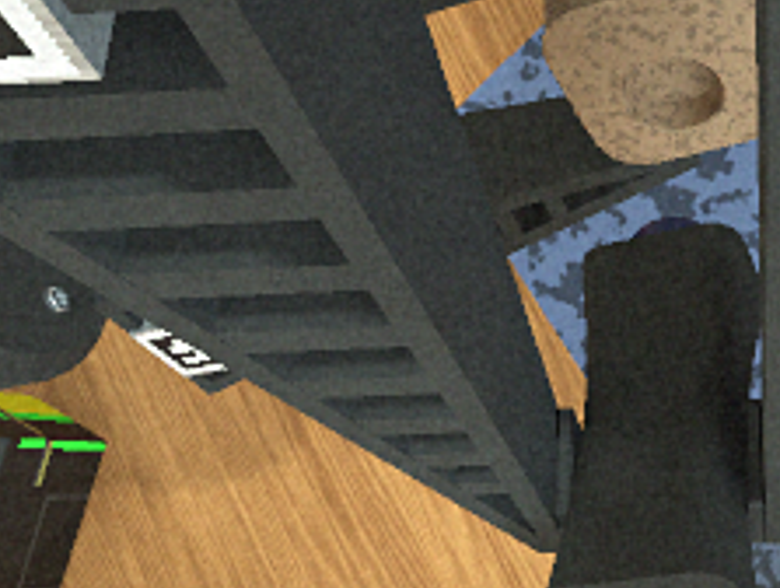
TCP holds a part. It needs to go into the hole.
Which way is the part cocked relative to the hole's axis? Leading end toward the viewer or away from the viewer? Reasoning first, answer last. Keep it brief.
If it were straight, the part would be seen about 55° from end-on
It's seen about 46° from end-on
Its back end leans 55 - 46 = 9° toward the viewer, so its leading end points away from the viewer
So: Away
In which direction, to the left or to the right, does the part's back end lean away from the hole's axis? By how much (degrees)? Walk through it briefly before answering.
Leading end at (677,251)
50 mm back along its center line: (660,526)
If it were straight, that would be at (680,548)
The difference has a component of 19.7 px to the left
At about 7.15 px/mm, that's 19.7 / 7.15 = 2.8 mm
Its back end leans asin(2.8 / 50) = 3° that way, so its leading end points to the right
So: 3 deg left
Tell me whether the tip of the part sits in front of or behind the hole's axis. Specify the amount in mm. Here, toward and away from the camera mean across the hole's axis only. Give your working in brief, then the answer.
Leading end at (677,251), hole at (673,97)
Gap along the axis ≈ 23.8 mm
Pushed straight in, it lands at (675,128)
Its miss has a component of 31.6 px away from the viewer
Scale that way ≈ 4.48 px/mm
Offset = 31.6 / 4.48 = 7.1 mm
So: 7.1 mm behind
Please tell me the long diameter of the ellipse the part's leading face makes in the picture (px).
92
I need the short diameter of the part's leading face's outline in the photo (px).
66
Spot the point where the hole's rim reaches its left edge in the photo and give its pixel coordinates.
(624,96)
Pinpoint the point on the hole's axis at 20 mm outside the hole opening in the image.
(675,202)
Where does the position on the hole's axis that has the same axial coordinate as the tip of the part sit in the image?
(675,223)
